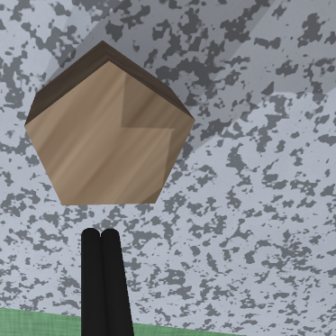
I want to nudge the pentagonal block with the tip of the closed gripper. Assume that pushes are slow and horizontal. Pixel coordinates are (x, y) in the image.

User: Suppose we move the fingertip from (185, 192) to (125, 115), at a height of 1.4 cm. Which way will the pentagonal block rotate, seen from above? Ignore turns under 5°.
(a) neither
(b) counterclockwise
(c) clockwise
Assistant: b
